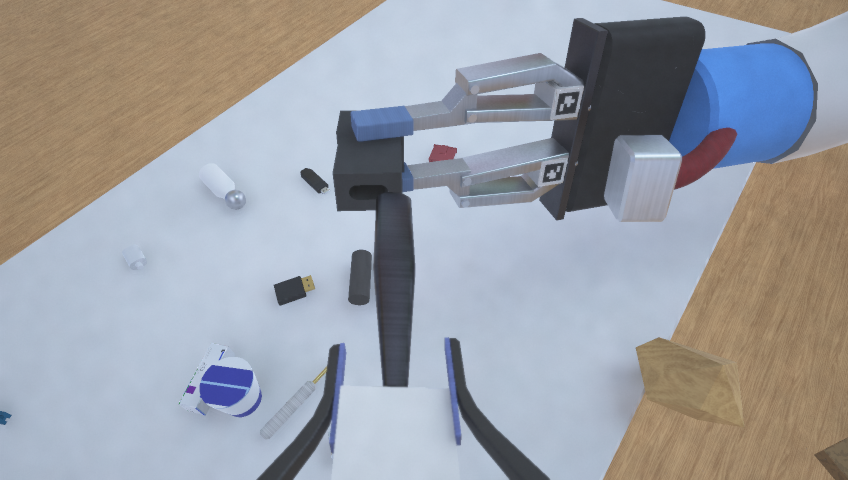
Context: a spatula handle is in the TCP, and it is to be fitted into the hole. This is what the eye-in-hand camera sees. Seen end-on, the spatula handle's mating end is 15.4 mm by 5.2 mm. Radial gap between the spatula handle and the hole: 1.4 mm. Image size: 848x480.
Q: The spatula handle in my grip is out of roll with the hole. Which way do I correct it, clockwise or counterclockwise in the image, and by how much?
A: Counterclockwise, by 6°.
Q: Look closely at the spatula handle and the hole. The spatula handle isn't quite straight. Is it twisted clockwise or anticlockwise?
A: clockwise
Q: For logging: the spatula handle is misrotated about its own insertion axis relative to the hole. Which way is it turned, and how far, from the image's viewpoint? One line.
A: clockwise 6 degrees
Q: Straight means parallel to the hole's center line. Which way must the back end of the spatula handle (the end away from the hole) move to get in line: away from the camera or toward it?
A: Away from the camera
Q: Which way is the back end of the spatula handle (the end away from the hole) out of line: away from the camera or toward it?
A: Toward it
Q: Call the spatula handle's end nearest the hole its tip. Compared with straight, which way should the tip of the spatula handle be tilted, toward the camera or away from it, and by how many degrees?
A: Toward the camera, 3°
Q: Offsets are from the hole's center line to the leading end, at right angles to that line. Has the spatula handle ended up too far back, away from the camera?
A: No
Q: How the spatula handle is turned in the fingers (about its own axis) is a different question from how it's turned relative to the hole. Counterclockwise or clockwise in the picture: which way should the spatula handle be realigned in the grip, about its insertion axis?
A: counterclockwise
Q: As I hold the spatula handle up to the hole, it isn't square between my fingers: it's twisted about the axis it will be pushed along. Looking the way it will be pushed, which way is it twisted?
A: Clockwise
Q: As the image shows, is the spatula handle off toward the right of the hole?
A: Yes
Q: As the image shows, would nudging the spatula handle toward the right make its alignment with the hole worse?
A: Yes
